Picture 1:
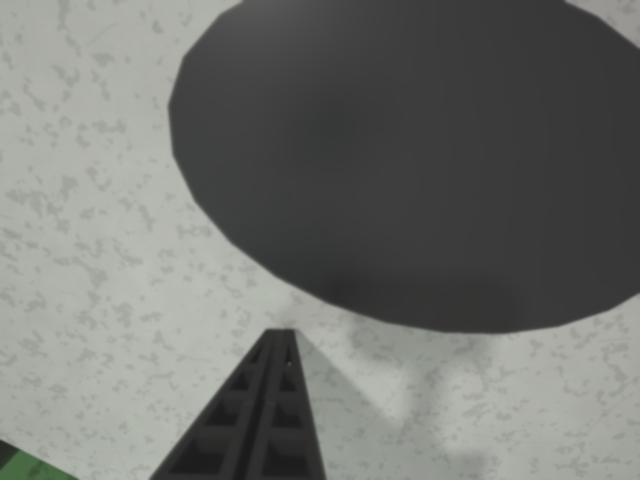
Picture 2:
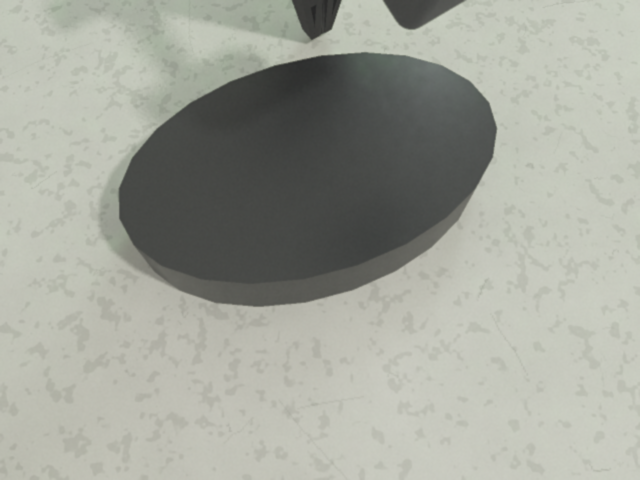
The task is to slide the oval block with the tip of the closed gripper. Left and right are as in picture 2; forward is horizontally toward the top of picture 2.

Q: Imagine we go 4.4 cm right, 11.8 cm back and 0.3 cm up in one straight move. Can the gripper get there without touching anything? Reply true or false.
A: false
